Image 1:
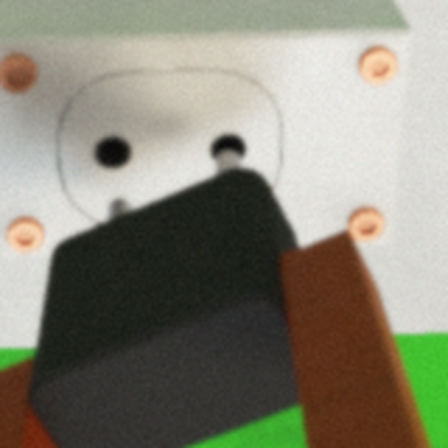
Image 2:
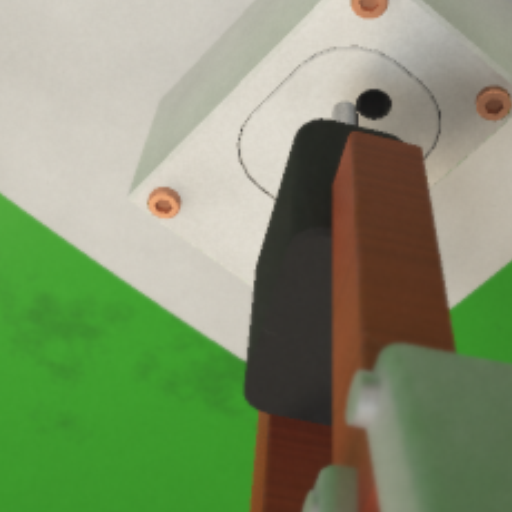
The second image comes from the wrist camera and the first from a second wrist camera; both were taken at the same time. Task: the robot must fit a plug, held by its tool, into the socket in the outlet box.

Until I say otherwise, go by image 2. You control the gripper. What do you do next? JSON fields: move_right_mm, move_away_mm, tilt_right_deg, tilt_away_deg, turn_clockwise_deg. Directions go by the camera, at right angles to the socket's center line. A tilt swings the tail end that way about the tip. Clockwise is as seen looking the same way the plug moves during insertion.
{"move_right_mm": 1.2, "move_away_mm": 1.0, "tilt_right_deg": -2, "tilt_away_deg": 3, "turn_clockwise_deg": 26}
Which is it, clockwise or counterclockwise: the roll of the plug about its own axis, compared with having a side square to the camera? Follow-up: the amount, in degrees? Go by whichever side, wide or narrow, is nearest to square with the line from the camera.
Clockwise, 15 degrees
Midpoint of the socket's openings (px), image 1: (170, 151)
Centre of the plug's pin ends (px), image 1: (173, 185)
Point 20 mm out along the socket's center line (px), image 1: (178, 217)
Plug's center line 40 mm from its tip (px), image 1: (174, 347)
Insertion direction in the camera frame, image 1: [-0.06, -0.38, 0.92]
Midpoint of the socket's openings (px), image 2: (338, 137)
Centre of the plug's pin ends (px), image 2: (330, 157)
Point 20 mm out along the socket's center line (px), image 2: (334, 202)
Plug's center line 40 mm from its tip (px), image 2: (329, 298)
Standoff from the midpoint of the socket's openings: 8.1 mm
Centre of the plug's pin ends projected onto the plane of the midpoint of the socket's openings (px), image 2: (332, 132)
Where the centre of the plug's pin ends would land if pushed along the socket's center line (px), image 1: (170, 159)
